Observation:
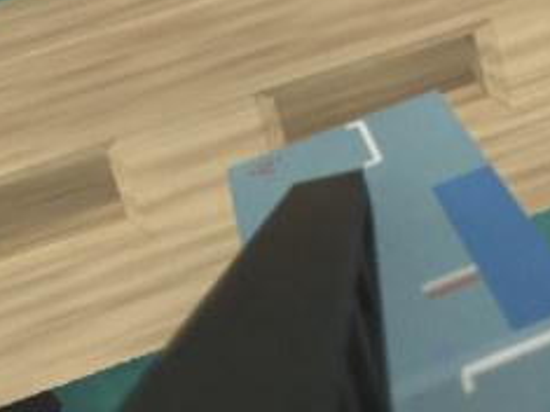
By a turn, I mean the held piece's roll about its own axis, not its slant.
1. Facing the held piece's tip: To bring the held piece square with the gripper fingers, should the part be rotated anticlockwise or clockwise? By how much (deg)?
2° anticlockwise
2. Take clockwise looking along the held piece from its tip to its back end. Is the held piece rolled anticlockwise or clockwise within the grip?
clockwise
